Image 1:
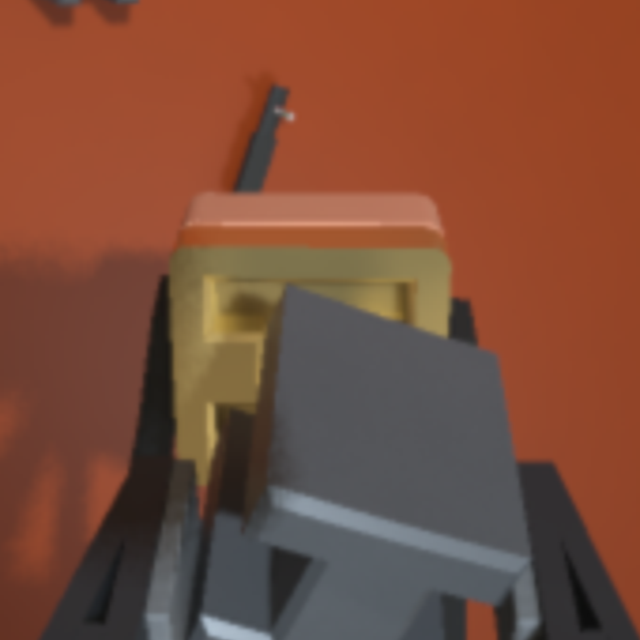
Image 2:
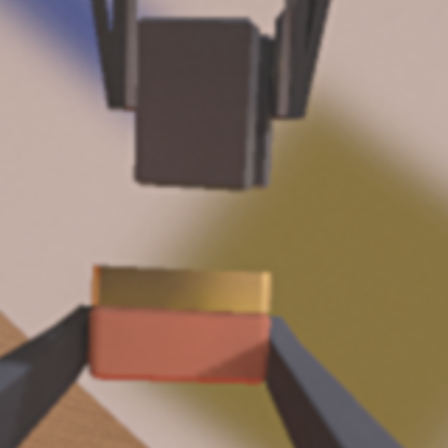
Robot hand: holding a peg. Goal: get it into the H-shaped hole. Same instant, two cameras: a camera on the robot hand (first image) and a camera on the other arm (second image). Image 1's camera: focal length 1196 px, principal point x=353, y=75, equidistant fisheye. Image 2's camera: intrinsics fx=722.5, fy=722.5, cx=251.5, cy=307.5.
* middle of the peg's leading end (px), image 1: x=351, y=398
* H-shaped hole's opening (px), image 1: x=309, y=374
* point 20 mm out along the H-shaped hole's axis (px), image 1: x=307, y=446
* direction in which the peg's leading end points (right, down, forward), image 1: [0.00, -0.37, 0.93]
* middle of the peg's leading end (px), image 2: x=205, y=187
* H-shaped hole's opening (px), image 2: x=180, y=269
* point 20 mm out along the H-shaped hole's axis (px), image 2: x=184, y=183
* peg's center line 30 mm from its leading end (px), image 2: x=209, y=59
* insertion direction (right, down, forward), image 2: [-0.05, 1.00, 0.04]
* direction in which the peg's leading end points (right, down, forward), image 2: [-0.05, 0.98, 0.20]
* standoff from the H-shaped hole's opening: 20.2 mm
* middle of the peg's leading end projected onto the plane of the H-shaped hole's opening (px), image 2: x=201, y=270
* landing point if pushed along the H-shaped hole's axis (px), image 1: x=348, y=328
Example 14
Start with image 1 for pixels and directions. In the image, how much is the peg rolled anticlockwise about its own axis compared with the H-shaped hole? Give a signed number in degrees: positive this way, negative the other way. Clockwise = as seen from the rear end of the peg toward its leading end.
-21
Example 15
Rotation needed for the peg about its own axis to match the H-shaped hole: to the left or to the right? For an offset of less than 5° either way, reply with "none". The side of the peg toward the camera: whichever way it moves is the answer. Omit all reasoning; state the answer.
left
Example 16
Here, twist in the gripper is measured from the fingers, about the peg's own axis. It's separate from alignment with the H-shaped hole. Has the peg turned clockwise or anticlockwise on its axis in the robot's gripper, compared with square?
clockwise
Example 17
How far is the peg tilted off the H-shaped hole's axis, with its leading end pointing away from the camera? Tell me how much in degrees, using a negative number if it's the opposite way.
-9
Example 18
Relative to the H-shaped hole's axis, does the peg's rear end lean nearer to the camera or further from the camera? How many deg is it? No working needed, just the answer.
further, 9°
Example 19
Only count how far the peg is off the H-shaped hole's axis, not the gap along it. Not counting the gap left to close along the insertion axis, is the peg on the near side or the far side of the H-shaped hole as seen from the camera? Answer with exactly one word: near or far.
near
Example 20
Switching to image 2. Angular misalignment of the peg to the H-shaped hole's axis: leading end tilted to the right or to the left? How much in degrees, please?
right, 1°
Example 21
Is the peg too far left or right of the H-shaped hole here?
right
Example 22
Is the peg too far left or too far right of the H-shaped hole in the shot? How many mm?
Right, 5.0 mm
